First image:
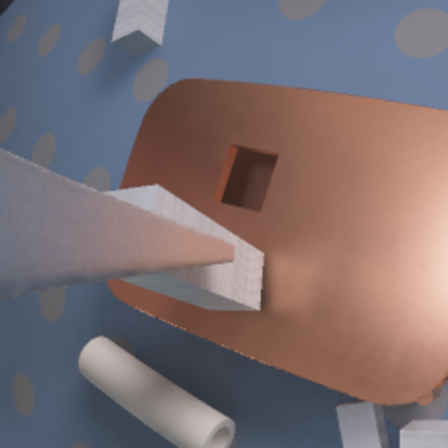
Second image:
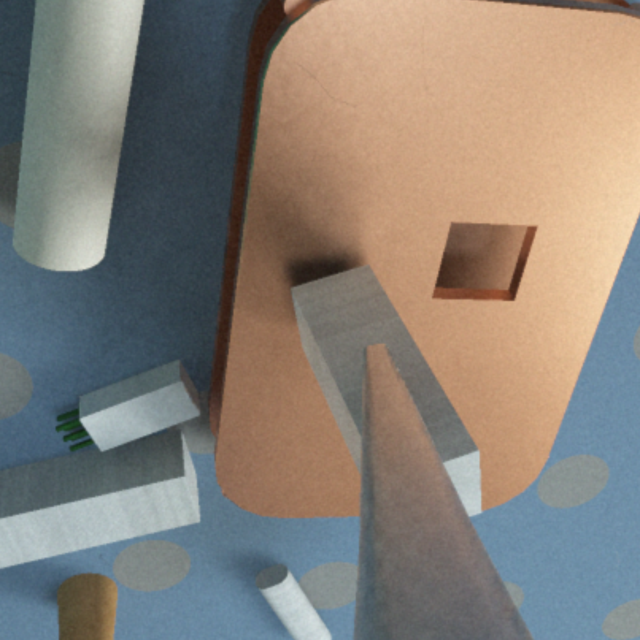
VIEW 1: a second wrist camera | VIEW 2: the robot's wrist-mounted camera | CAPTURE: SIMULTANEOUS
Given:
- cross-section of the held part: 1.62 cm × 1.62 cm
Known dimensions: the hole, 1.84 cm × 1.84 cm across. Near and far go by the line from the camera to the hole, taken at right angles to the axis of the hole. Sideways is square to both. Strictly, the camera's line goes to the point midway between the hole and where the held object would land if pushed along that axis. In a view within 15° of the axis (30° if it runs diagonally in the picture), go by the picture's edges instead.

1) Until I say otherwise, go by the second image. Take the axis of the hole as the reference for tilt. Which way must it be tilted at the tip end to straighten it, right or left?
right
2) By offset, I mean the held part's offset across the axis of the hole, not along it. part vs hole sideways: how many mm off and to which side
31.1 mm, left
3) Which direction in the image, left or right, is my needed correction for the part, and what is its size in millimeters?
Right, 31.1 mm
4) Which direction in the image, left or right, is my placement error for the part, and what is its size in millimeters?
Left, 31.1 mm
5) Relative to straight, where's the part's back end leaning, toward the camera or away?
It's leaning away from the camera.
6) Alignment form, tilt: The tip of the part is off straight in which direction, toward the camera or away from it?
The tip is off straight by 6° toward the camera.
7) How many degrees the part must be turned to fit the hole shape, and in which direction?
17° clockwise
